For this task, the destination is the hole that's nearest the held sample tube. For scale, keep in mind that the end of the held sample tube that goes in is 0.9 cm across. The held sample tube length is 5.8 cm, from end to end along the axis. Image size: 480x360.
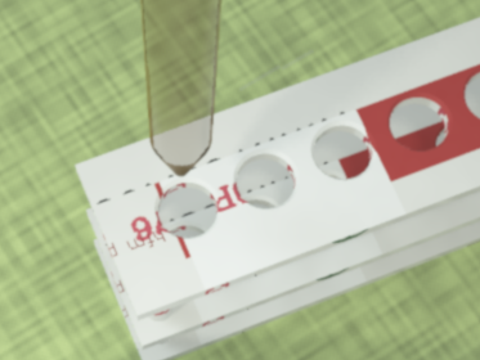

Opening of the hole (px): (187, 207)
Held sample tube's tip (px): (180, 170)
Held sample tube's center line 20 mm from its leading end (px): (181, 76)
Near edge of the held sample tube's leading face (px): (180, 177)
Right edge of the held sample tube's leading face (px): (188, 170)
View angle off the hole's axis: 30.3°
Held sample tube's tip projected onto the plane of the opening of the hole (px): (180, 203)
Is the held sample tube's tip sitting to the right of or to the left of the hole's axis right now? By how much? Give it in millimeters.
Left, 1.2 mm
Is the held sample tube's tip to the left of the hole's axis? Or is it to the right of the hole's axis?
Left
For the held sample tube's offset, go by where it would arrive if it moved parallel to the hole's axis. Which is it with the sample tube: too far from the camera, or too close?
Too far from the camera, 0.7 mm.
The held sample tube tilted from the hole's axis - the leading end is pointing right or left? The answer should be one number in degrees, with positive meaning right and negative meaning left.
-0.1
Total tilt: 0.1°
